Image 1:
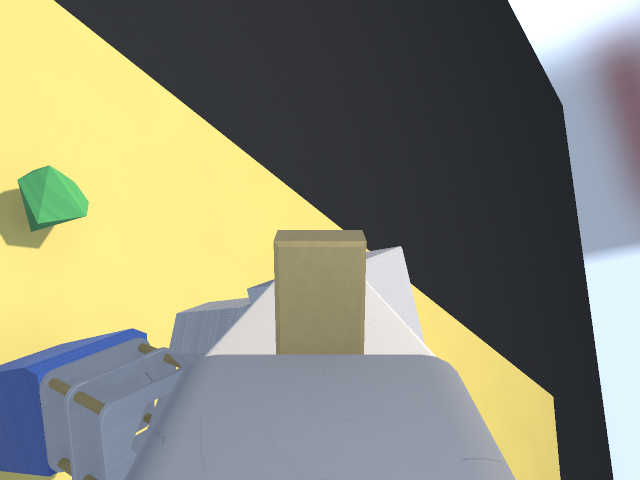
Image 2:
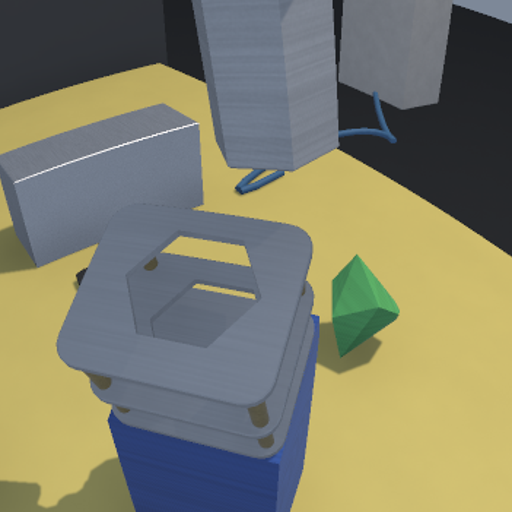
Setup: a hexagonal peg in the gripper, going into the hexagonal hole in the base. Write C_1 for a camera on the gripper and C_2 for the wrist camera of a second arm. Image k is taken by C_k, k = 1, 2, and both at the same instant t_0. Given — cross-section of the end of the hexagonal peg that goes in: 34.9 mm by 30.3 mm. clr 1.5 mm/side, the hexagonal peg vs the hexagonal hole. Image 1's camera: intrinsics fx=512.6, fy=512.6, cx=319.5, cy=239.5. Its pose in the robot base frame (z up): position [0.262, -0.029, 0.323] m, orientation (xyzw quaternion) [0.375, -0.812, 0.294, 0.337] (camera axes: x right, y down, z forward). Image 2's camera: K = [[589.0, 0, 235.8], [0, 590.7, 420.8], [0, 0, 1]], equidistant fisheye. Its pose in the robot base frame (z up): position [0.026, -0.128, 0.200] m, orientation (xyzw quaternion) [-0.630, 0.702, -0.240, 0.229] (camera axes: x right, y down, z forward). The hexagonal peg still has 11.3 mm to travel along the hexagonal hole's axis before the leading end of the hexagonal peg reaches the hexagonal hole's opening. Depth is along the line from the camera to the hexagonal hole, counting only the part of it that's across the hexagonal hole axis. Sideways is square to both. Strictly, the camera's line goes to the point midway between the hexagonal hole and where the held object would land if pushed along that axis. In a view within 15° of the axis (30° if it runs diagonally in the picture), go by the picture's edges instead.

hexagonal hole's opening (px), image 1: (166, 427)
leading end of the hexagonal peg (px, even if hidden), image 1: (199, 339)
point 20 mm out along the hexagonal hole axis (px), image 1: (195, 442)
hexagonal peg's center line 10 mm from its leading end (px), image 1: (212, 339)
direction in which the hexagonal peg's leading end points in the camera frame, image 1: [-0.73, 0.15, 0.67]
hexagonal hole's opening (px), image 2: (190, 285)
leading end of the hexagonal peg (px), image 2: (275, 145)
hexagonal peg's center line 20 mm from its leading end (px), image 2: (269, 79)
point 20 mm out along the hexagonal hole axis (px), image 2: (174, 240)
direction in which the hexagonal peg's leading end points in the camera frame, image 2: [0.12, 0.59, 0.79]
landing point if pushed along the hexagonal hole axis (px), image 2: (278, 172)
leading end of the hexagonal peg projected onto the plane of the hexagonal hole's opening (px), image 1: (183, 333)
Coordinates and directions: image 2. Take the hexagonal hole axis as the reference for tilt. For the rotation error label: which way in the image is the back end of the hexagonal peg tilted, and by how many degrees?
Right, 3°
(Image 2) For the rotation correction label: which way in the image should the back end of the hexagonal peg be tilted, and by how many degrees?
Left, 3°
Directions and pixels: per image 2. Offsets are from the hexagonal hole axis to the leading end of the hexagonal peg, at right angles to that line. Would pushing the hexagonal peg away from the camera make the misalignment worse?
Yes
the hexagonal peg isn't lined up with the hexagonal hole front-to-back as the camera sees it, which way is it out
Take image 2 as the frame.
back, away from the camera
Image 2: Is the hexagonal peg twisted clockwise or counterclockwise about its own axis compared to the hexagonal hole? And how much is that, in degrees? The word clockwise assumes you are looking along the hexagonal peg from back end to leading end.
1° counterclockwise
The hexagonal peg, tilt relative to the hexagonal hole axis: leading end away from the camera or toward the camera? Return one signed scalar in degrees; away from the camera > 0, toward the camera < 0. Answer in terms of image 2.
-18
